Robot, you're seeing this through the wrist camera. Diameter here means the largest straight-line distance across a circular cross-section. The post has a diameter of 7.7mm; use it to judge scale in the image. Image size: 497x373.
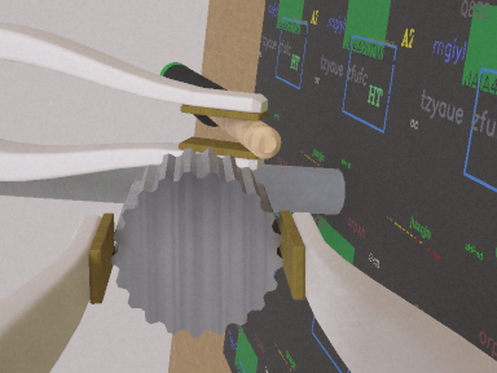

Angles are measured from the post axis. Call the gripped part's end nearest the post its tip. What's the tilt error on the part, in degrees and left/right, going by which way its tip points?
10.0° right

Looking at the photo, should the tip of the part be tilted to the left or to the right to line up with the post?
To the left.

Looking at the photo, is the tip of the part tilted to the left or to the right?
To the right.

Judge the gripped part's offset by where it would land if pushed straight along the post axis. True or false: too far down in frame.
True

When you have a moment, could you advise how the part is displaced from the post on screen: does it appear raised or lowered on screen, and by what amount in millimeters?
Lowered, 10.6 mm

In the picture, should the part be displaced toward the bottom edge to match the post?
No

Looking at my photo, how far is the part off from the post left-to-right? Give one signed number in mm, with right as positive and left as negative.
-21.2 mm
